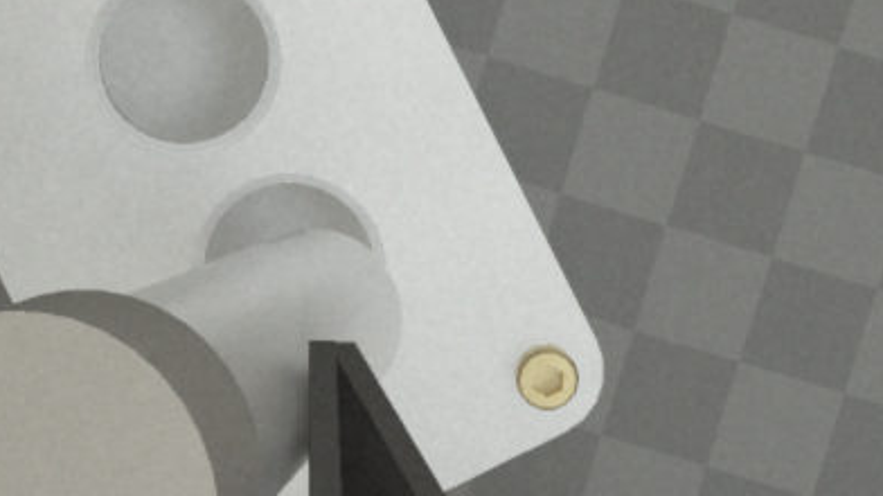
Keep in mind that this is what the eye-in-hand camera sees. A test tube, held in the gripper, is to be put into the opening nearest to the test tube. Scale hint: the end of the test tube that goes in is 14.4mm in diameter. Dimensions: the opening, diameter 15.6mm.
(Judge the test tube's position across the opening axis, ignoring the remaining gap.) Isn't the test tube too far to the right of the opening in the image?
Yes

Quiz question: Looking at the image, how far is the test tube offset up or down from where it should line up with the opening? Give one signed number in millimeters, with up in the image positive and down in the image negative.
+0.8 mm

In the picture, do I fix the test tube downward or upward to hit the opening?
Fix it downward in the picture.

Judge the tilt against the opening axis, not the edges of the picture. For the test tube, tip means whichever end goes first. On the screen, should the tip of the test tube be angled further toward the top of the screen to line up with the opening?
Yes

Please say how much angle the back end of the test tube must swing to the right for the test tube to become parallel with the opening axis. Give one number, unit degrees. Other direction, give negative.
+9

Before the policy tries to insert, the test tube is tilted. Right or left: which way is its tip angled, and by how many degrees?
Right, 9 degrees
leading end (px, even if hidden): (316, 317)
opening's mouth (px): (289, 270)
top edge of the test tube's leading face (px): (318, 237)
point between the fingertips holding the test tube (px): (175, 409)
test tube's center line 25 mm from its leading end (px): (261, 354)
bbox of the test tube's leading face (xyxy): [238, 237, 394, 399]
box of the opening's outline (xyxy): [203, 185, 374, 354]
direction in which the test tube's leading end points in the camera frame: [0.16, 0.13, 0.98]
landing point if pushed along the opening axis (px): (313, 261)
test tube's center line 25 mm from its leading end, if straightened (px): (320, 418)
